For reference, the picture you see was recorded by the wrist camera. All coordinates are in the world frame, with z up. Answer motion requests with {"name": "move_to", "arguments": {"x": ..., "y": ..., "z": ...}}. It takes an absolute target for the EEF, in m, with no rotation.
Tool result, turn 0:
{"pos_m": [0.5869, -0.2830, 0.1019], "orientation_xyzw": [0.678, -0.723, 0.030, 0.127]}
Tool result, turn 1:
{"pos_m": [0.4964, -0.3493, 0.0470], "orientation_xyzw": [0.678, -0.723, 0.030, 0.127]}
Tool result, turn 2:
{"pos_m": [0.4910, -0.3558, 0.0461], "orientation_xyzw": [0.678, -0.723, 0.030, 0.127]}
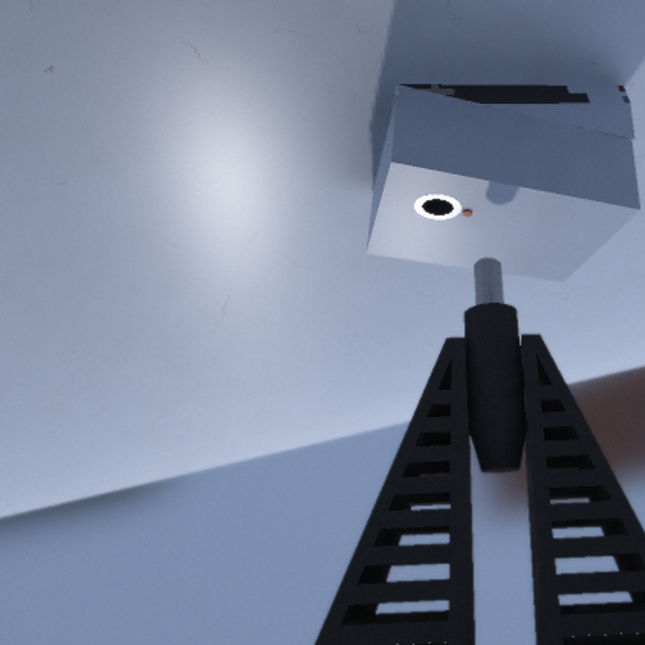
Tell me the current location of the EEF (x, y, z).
[0.4910, -0.3558, 0.0461]
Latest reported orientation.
[0.678, -0.723, 0.030, 0.127]
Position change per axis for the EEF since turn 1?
[-0.0054, -0.0065, -0.0009]
